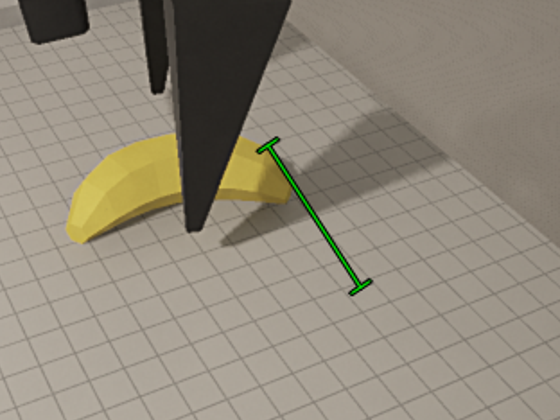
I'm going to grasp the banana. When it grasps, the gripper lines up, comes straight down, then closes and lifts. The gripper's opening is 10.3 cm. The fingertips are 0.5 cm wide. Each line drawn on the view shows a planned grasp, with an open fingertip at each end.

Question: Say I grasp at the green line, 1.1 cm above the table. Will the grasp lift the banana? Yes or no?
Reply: No
